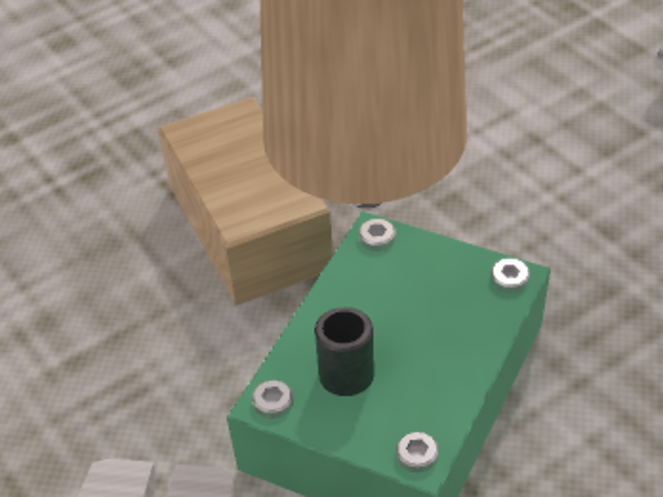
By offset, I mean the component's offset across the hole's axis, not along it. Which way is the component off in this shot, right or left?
It's off to the right.
